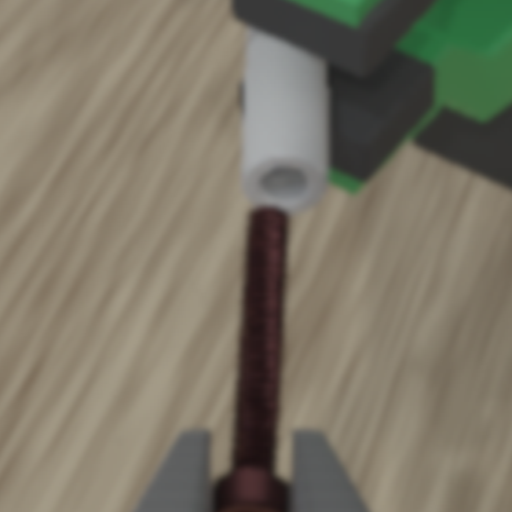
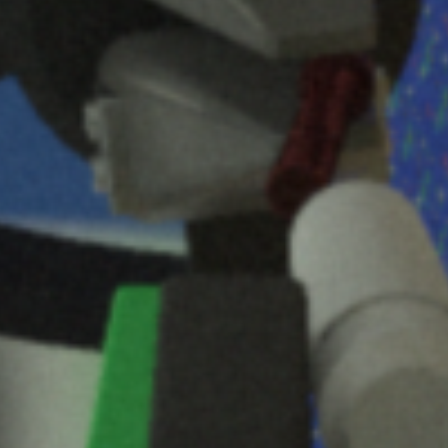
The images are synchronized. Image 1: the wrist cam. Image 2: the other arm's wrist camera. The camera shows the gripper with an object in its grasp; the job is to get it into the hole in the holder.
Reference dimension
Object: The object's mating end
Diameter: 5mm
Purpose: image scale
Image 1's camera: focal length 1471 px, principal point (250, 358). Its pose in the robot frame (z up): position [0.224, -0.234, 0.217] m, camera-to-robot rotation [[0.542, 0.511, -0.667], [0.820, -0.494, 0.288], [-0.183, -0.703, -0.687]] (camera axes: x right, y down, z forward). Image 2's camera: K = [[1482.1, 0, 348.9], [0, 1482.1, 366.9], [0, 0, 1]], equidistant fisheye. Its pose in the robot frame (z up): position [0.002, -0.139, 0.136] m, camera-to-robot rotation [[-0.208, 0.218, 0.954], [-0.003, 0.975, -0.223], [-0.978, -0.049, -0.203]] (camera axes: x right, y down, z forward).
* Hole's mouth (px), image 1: (284, 186)
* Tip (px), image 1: (268, 216)
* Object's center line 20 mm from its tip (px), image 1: (259, 375)
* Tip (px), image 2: (295, 192)
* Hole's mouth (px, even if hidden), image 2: (358, 245)
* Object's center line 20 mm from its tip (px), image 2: (322, 122)
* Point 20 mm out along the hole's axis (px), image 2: (336, 173)
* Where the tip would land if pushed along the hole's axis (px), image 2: (302, 227)
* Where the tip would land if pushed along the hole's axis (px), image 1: (269, 160)
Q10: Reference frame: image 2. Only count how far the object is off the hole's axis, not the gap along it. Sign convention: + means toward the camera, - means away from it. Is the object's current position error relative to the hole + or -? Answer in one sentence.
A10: The error is +.
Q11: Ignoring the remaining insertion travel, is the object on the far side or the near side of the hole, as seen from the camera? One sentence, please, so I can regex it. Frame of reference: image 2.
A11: It is on the near side.
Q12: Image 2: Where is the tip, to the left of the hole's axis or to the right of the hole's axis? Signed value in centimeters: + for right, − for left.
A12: -0.36
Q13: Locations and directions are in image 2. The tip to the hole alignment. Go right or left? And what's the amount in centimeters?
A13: Right, 0.36 cm
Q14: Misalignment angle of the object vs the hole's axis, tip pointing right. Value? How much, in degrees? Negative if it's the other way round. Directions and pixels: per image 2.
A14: -10
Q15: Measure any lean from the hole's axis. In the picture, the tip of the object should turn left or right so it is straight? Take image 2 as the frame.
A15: right
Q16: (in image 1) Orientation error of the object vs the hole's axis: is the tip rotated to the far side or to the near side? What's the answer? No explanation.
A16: Near side
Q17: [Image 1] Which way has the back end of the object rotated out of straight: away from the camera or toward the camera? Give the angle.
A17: Away from the camera, 10°
